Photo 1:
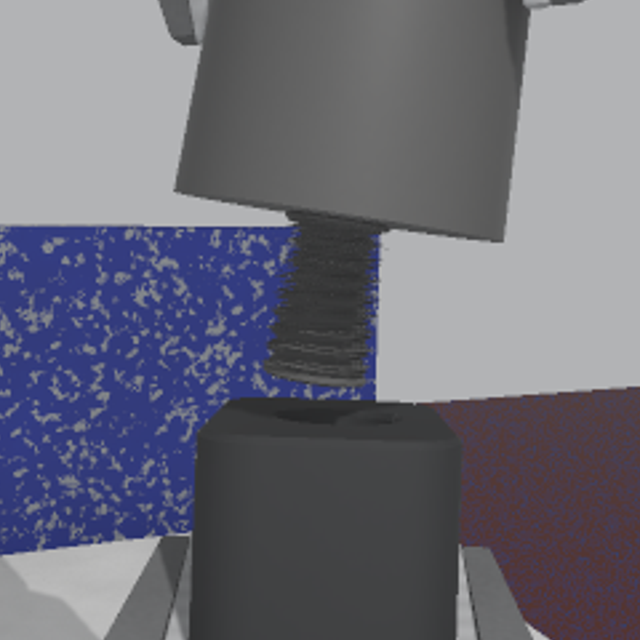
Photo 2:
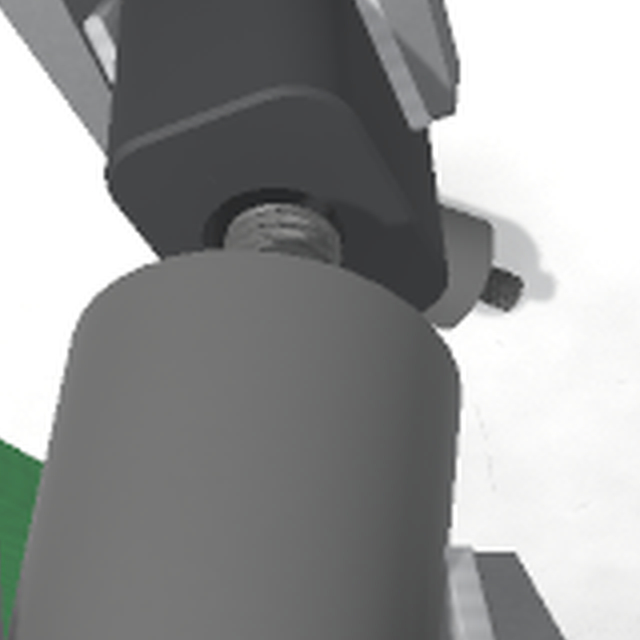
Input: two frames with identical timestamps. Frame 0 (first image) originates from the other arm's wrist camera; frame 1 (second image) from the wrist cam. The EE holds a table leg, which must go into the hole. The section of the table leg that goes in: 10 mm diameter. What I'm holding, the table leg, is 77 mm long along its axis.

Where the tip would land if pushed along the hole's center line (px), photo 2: [283, 209]
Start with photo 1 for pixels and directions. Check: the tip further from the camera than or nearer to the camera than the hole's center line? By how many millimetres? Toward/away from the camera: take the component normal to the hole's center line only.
Nearer, 3 mm
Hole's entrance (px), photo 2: [273, 238]
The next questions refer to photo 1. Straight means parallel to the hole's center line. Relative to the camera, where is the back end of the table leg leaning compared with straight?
Toward the camera
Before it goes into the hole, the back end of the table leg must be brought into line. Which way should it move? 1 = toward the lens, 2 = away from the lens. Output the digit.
2
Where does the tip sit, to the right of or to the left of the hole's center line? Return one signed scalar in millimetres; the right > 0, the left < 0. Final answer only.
-2
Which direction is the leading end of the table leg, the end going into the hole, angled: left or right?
left
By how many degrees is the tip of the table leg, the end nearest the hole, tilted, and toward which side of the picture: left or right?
6.7° to the left
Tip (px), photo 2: [284, 241]
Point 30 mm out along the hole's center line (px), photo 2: [280, 542]
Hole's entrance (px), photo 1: [337, 416]
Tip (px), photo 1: [313, 377]
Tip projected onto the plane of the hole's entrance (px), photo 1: [312, 419]
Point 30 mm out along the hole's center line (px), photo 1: [348, 99]
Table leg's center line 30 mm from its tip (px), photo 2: [236, 559]
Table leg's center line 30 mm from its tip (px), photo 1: [364, 51]
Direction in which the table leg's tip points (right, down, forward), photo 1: [-0.15, 0.99, 0.04]
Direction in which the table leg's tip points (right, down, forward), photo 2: [0.14, -0.70, 0.70]
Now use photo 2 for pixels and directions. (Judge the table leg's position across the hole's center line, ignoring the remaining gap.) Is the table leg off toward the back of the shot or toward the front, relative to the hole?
Toward the front
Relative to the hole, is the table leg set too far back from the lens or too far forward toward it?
Too far forward toward the lens, 4 mm.
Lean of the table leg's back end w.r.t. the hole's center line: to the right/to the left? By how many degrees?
Left, 7.5 deg
